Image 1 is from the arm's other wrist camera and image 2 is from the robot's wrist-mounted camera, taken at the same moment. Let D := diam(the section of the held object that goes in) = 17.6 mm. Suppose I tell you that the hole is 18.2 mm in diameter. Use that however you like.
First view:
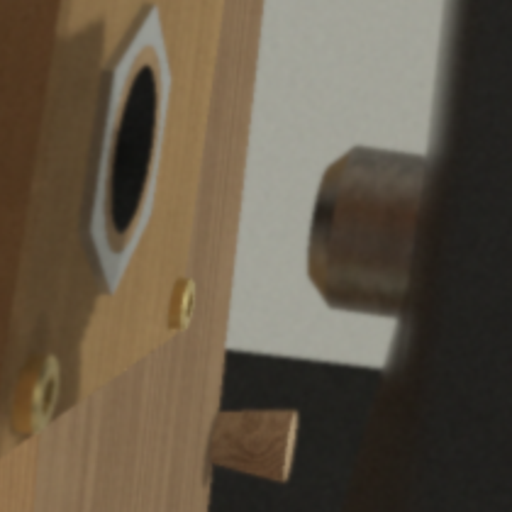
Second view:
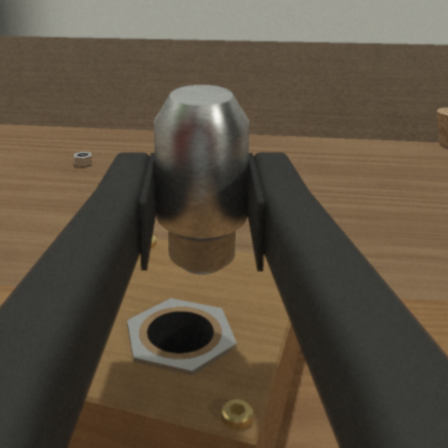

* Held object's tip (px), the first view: x=320, y=222
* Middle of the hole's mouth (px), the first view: x=134, y=148
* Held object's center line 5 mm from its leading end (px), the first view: x=365, y=229
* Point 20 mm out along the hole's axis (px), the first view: x=318, y=170
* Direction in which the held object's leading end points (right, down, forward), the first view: [-0.99, -0.13, 0.08]
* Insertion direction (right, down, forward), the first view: [-0.99, -0.12, 0.01]
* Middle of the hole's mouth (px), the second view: x=180, y=331
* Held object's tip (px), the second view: x=201, y=260
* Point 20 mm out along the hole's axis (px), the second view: x=179, y=263
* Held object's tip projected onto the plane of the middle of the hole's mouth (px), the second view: x=202, y=331
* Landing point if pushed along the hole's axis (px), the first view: x=130, y=199
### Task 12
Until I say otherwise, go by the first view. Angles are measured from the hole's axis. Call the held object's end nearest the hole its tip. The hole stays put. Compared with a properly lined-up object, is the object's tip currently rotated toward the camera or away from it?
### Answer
The tip is rotated 3.8° away from the camera.
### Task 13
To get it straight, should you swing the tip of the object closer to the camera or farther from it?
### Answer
closer
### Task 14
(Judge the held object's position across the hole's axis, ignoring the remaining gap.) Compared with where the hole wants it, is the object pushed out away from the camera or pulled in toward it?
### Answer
Pushed out
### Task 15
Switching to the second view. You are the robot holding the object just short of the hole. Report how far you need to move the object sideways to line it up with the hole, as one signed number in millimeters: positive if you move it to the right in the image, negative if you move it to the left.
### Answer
-5.9 mm
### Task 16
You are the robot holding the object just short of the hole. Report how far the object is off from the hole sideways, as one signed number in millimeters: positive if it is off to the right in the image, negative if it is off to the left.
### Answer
+5.9 mm
